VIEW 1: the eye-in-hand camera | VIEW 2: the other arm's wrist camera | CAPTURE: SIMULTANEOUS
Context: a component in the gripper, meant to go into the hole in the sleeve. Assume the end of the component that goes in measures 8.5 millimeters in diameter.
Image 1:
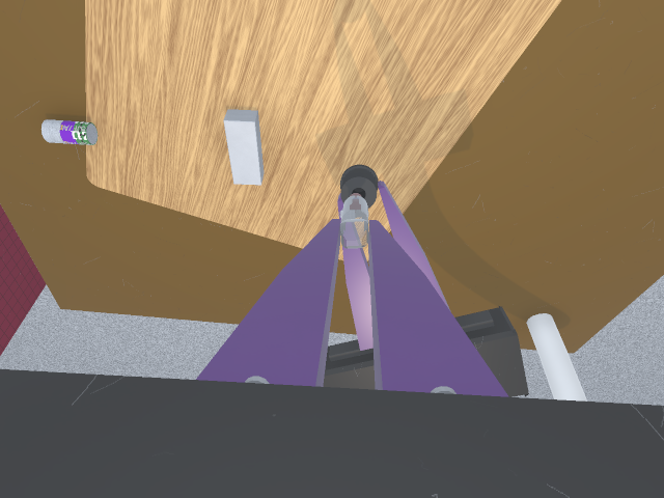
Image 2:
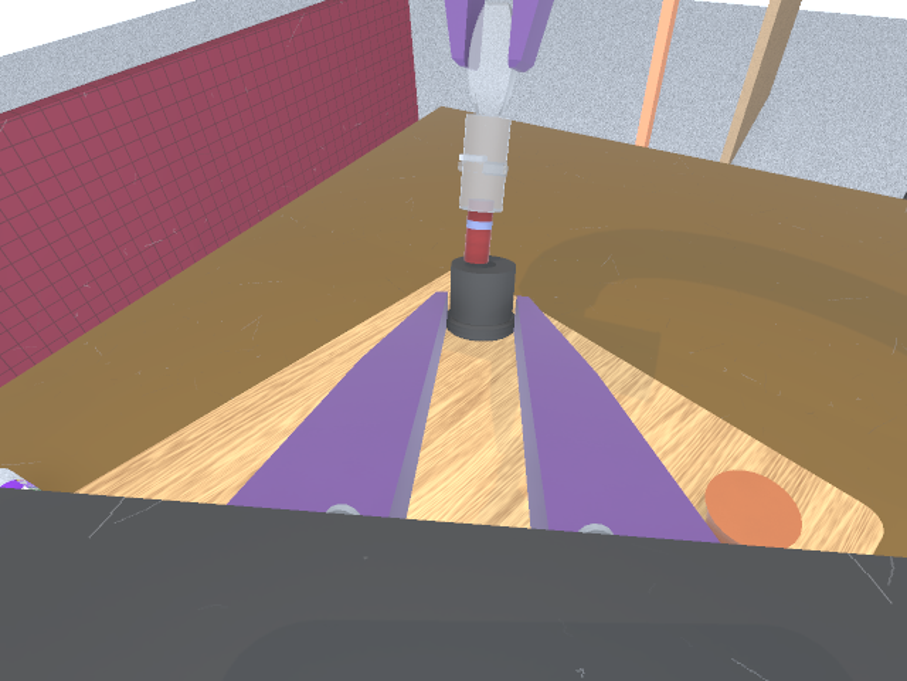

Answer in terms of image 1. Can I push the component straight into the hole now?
No. Tilt the component's back end 5° further from the camera, pivoting on its tip. Move the component 1.7 mm to the right and 2.8 mm nearer to the camera. Then push it straight in.
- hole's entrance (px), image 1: (358, 194)
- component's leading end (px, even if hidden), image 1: (355, 199)
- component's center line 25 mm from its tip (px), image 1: (355, 211)
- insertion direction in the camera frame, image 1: [0.08, -0.45, 0.89]
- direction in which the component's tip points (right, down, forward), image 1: [0.06, -0.37, 0.92]
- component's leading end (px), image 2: (476, 261)
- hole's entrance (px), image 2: (483, 264)
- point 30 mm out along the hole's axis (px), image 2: (488, 174)
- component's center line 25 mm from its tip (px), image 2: (482, 185)
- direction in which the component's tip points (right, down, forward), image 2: [-0.07, 0.93, 0.35]
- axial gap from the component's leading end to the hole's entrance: 1.5 mm
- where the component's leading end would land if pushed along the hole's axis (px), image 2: (476, 265)
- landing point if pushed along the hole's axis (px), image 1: (355, 198)
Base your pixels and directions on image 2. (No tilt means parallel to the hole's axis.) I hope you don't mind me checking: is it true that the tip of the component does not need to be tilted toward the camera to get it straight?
Yes
